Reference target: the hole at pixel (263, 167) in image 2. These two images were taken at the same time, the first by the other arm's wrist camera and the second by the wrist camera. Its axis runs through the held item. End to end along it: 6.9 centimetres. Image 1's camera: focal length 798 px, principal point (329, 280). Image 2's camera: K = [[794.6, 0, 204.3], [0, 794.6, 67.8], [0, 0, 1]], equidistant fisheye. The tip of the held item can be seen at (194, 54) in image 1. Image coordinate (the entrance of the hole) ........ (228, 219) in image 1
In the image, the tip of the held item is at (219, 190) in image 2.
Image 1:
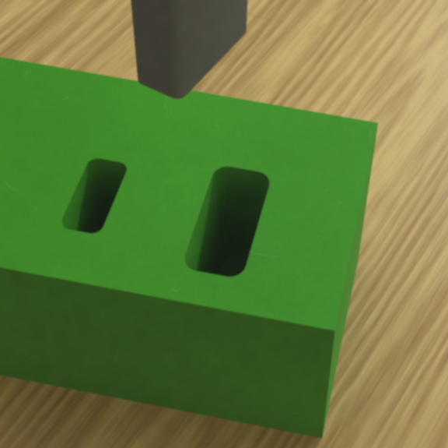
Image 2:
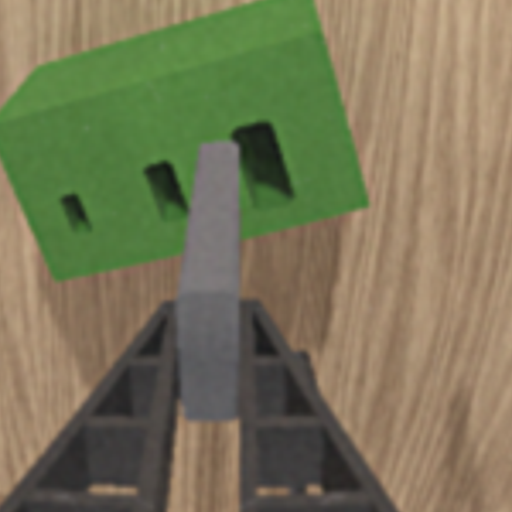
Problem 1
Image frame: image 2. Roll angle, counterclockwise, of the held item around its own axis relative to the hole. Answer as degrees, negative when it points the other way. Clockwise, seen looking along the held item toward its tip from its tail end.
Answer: -15.6
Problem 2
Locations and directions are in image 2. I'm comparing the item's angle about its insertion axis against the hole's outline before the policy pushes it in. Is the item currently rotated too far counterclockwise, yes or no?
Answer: No.
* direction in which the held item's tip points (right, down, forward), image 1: [-0.12, 0.59, 0.80]
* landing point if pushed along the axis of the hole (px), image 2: (225, 137)
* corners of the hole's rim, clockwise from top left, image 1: (216, 164), (272, 174), (241, 279), (180, 267)
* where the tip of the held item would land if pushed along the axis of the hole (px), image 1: (208, 170)
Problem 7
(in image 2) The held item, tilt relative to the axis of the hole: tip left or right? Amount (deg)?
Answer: left, 1.4 degrees
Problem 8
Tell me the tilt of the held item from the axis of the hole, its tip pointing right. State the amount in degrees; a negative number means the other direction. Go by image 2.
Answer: -1.4
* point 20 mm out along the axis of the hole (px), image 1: (221, 149)
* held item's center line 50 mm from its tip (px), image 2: (213, 298)
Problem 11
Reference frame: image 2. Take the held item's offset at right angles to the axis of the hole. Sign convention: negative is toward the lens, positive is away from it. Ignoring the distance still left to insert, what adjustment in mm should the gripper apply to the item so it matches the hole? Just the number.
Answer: 8
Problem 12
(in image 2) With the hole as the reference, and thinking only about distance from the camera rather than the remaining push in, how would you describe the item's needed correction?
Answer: Further from the camera
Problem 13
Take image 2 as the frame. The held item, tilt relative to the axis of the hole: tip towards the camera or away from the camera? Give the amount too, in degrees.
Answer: away, 6.0 degrees
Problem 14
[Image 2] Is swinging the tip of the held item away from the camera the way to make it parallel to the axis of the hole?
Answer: no
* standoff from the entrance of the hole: 30 mm
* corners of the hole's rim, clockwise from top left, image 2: (227, 129), (271, 117), (297, 202), (255, 213)
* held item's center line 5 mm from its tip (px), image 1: (193, 29)
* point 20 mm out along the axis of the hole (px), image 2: (263, 202)
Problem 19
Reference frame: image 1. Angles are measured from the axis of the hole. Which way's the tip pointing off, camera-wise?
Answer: Toward the camera.
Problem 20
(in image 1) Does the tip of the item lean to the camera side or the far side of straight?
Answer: It leans to the camera side, by 3.8°.
